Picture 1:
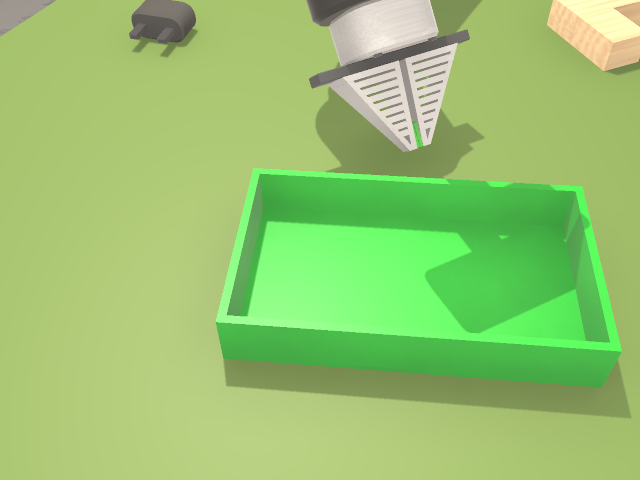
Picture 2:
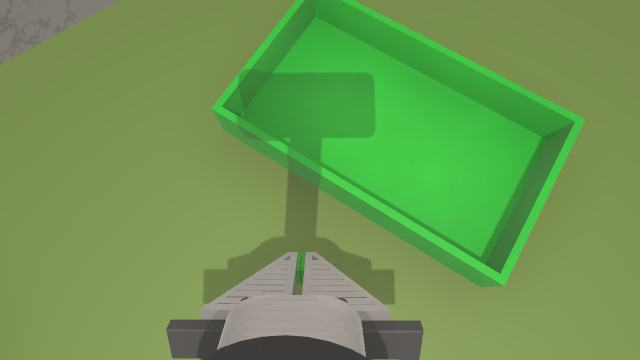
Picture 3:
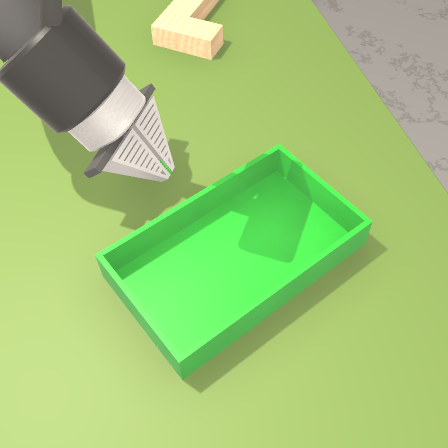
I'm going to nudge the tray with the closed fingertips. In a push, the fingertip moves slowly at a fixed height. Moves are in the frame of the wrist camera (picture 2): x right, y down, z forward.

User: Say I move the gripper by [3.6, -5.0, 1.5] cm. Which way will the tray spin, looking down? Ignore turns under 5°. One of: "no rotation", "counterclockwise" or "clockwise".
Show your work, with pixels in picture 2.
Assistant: The push goes from [302, 258] to [369, 162].
In picture 2, it goes mostly up.
The center of mass is at [390, 129]. Projected to the push's height, it's at [392, 124].
The push's line passes through the center of mass.
Pushing up, through the center of mass, slides it with almost no turn.
Answer: no rotation
